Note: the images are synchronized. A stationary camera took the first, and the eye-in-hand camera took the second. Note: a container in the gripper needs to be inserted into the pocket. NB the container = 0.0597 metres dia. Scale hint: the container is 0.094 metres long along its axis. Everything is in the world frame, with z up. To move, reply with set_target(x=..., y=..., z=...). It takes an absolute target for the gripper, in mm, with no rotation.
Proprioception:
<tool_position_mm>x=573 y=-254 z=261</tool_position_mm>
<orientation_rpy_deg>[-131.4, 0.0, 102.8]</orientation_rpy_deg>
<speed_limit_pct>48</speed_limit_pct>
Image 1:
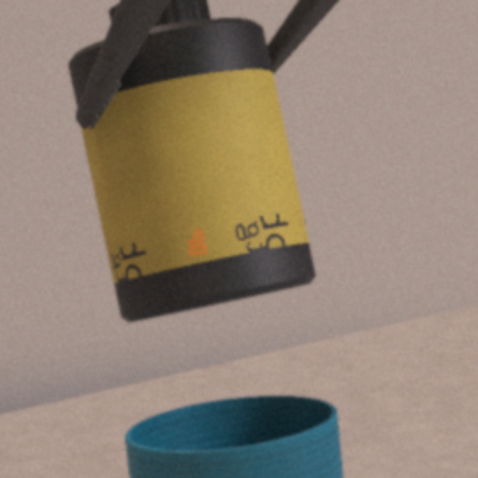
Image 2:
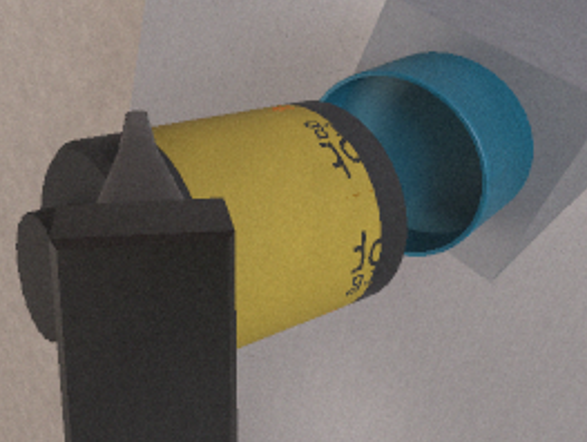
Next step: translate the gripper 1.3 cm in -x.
set_target(x=560, y=-254, z=261)
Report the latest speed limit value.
48%
